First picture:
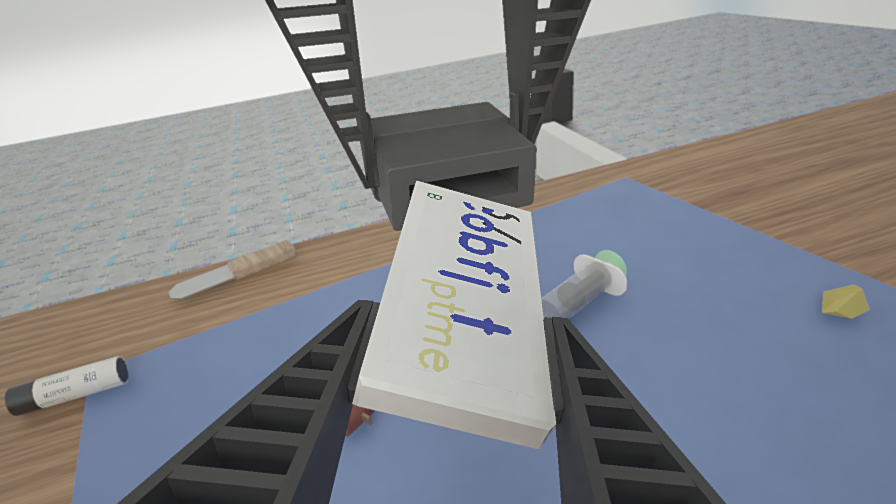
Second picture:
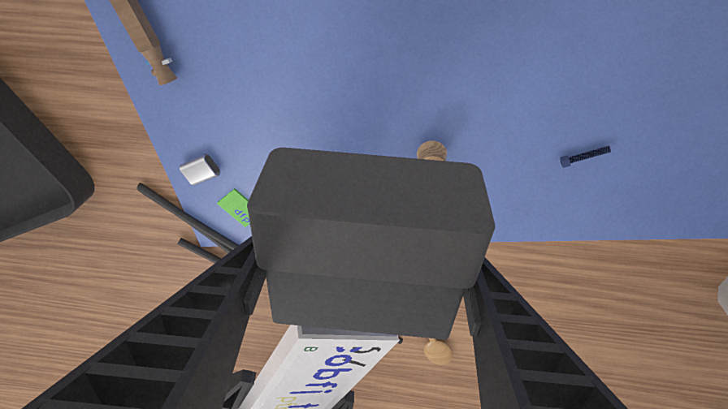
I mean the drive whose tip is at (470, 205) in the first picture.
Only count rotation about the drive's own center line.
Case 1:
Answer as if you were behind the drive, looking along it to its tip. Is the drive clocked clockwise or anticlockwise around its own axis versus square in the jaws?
Clockwise
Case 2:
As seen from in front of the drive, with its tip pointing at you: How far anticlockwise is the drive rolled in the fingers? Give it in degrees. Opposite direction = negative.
12
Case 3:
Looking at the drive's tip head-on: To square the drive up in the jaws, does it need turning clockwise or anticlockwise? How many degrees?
12° clockwise
